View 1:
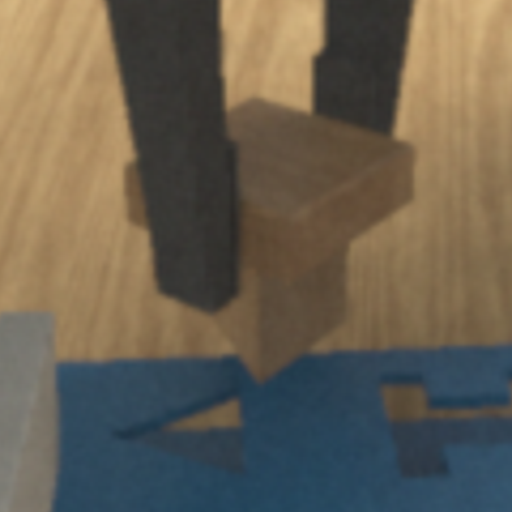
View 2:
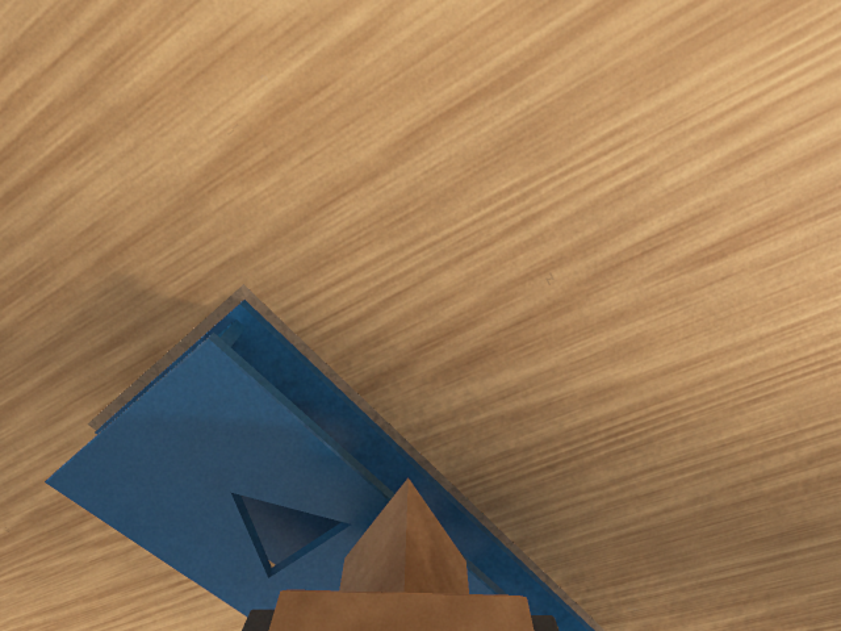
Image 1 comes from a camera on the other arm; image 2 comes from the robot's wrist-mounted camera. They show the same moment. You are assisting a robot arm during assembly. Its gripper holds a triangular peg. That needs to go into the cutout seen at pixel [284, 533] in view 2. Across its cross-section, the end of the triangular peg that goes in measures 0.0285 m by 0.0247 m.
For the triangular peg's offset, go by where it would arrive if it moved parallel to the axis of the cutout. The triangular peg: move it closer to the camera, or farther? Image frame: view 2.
Farther

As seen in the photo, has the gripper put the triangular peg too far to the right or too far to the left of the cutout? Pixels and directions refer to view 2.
It has put it too far to the right.

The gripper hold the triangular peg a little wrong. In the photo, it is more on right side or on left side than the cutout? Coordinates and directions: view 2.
Right side

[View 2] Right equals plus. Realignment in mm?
-28.1 mm

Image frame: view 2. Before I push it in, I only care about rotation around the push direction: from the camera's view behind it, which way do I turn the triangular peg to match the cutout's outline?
Counterclockwise
